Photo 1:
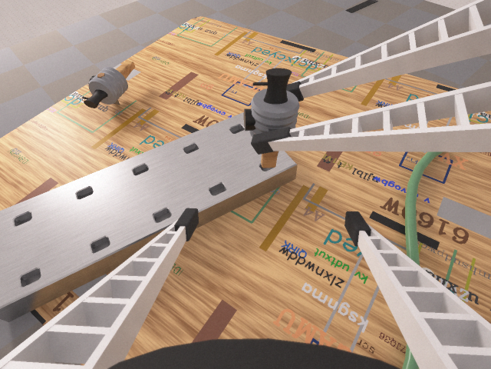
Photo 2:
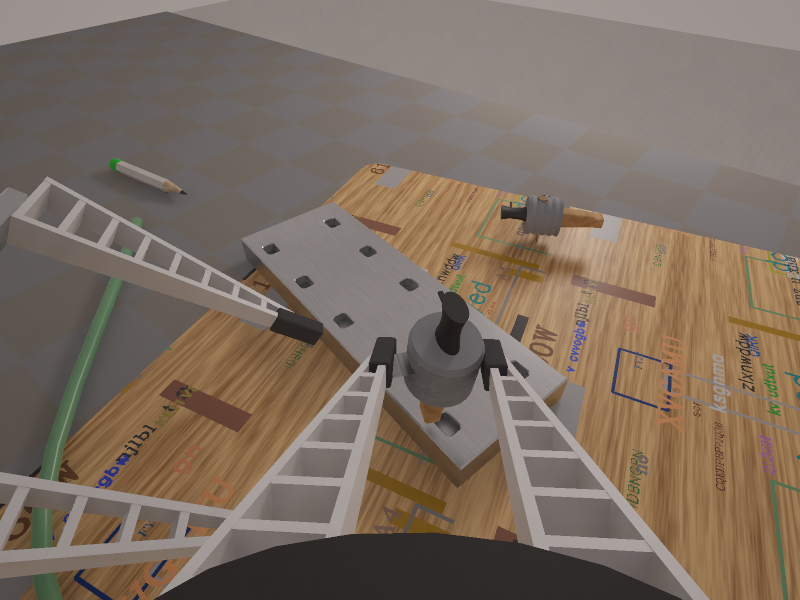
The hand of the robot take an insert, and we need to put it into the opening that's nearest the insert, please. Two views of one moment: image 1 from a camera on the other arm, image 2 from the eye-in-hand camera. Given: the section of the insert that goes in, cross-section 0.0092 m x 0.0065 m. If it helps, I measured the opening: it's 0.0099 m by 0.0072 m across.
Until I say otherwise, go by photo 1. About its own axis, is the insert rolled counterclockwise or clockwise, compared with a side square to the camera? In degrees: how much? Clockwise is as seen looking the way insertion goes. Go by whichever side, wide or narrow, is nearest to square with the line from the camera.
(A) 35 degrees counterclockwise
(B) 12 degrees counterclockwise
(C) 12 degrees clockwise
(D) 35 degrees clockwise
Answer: B
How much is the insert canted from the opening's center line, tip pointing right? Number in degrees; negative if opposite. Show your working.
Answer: Tip at [268, 164]
50 mm back along its center line: [276, 95]
If it were straight, that would be at [269, 99]
The difference has a component of 6.6 px right
At about 1.95 px/mm, that's 6.6 / 1.95 = 3.4 mm
Its rear end leans asin(3.4 / 50) = 4° that way, so its tip points left
So: -4
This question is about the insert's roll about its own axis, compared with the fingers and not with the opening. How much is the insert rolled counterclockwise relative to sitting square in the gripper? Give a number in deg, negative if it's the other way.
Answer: +18
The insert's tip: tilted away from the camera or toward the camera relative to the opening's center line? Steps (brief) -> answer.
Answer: Tip at [268, 164]
50 mm back along its center line: [276, 95]
If it were straight, that would be at [269, 99]
The difference has a component of 4.2 px away from the camera
At about 1.2 px/mm, that's 4.2 / 1.2 = 3.5 mm
Its rear end leans asin(3.5 / 50) = 4° that way, so its tip points toward the camera
So: toward
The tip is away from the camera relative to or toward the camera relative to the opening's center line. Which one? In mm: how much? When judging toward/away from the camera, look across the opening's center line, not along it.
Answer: 7.9 mm toward
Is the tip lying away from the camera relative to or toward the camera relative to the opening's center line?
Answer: toward
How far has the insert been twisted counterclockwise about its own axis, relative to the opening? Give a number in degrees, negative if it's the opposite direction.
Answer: -25
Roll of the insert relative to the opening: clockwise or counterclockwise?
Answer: clockwise
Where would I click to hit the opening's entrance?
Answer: [267, 165]
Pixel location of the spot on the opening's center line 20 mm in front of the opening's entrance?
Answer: [268, 144]
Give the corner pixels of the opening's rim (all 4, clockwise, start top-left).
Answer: [258, 164], [270, 159], [276, 165], [264, 171]
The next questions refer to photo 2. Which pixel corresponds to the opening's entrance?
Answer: [447, 423]
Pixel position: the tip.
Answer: [429, 412]
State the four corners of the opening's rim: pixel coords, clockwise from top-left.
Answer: [432, 419], [445, 410], [462, 426], [449, 436]
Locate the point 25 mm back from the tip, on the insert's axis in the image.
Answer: [438, 377]
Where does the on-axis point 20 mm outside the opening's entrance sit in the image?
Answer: [450, 395]
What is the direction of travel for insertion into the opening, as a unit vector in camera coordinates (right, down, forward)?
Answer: [0.00, 0.72, 0.69]
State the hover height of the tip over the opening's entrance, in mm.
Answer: 9.7
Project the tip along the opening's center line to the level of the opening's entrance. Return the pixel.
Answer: [428, 426]
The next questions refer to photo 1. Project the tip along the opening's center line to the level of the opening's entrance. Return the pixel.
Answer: [268, 174]
